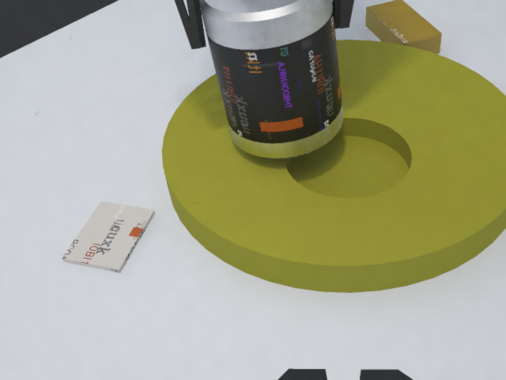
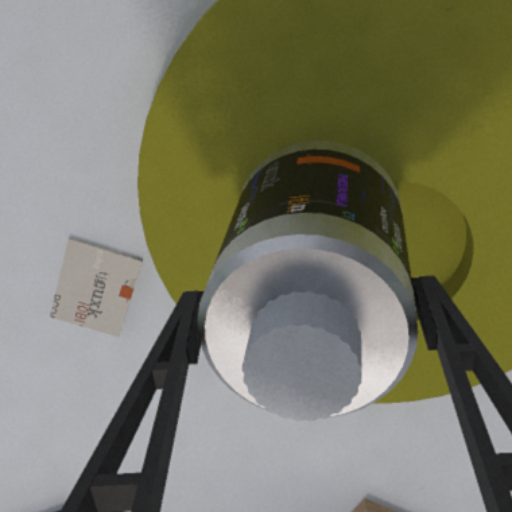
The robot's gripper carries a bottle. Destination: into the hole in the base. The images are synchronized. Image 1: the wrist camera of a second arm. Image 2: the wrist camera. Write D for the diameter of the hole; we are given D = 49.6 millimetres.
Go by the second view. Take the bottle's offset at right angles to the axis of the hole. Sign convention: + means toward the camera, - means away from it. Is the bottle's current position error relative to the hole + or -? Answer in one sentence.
The error is +.

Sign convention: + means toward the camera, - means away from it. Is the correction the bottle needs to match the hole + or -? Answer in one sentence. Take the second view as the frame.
The correction is -.

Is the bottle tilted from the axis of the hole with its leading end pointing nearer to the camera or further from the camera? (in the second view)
Further

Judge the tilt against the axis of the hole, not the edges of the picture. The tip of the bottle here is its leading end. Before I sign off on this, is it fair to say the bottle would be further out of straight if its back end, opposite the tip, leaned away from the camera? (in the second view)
No

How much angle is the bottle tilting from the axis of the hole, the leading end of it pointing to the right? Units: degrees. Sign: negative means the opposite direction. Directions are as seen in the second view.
4.7

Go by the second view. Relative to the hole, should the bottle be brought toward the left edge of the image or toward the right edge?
It should be brought toward the right edge.

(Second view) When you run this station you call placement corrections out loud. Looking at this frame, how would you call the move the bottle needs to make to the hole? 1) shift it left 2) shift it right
2

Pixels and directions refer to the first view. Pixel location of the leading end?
[286, 125]

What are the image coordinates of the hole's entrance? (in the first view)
[347, 155]

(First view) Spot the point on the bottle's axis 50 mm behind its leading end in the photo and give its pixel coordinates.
[267, 13]

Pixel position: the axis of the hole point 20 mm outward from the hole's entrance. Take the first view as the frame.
[347, 113]

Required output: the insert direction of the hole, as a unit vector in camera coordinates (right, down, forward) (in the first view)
[0.08, 0.74, 0.67]

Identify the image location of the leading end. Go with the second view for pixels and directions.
[319, 216]

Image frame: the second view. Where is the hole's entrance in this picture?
[390, 257]

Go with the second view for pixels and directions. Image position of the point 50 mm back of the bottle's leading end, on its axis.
[308, 310]

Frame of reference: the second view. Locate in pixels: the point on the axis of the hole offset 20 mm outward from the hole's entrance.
[400, 292]

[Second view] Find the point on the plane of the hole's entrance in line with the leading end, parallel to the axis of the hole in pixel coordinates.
[318, 208]

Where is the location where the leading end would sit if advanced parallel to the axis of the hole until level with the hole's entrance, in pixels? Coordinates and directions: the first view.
[287, 135]

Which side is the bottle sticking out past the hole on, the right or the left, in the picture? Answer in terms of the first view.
left

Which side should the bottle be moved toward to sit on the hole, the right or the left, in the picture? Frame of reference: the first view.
right
